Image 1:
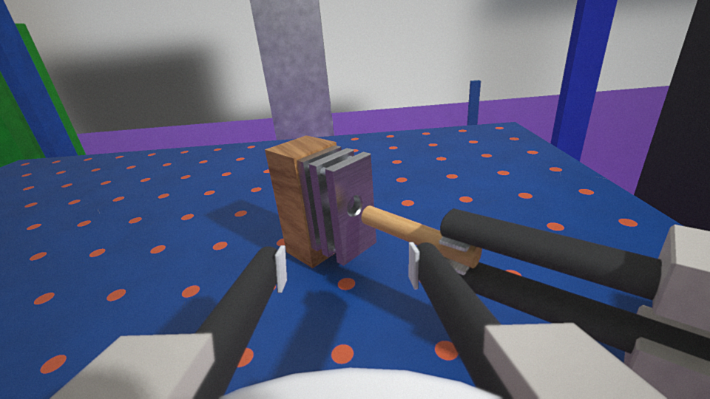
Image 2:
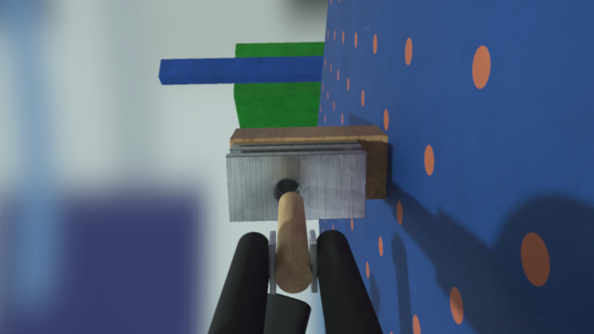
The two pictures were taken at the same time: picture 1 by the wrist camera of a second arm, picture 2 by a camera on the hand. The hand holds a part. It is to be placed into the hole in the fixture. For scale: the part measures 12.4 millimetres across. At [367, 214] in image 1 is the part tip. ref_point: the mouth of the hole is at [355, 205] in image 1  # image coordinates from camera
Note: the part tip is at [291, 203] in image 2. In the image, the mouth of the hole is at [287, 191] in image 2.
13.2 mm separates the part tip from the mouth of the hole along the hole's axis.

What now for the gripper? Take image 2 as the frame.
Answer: Move the part 1.7 mm to the left and 2.0 mm toward the viewer. Then push it straight in.
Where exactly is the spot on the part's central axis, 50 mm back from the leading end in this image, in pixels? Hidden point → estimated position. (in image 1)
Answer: [435, 240]
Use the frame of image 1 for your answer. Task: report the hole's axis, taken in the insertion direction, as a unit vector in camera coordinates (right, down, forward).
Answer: [-0.72, -0.26, 0.65]
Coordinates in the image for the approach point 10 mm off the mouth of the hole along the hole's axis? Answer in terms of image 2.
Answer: [287, 197]
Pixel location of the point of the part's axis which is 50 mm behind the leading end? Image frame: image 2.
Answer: [292, 246]
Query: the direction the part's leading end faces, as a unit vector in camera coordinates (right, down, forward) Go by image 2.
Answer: [-0.02, -0.26, 0.97]
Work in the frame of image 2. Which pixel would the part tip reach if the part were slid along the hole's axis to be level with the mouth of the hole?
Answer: [291, 195]
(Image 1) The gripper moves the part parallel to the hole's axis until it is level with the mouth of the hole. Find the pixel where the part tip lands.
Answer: [353, 209]
